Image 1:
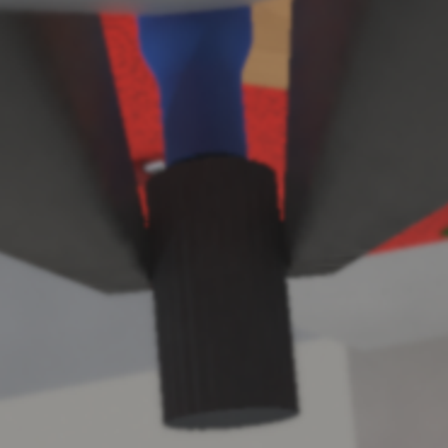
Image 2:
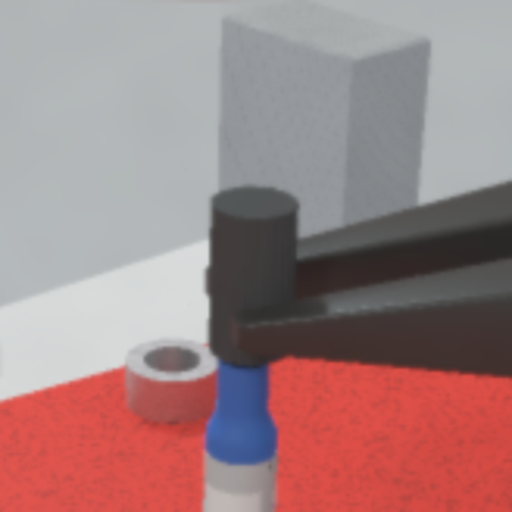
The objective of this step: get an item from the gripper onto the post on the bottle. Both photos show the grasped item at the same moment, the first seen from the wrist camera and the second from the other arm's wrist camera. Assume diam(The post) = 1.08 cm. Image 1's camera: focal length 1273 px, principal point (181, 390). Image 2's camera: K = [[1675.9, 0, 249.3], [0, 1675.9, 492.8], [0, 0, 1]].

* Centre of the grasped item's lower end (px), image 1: (210, 180)
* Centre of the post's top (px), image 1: (207, 168)
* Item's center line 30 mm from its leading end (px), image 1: (231, 414)
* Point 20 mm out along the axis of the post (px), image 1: (220, 320)
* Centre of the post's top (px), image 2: (243, 356)
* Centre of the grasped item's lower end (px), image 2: (250, 347)
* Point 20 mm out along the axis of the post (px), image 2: (246, 264)
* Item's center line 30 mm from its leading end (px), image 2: (254, 205)
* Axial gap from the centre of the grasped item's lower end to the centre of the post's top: 0.2 cm
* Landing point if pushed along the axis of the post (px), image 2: (249, 356)
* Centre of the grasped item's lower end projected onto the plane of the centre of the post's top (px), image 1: (209, 165)
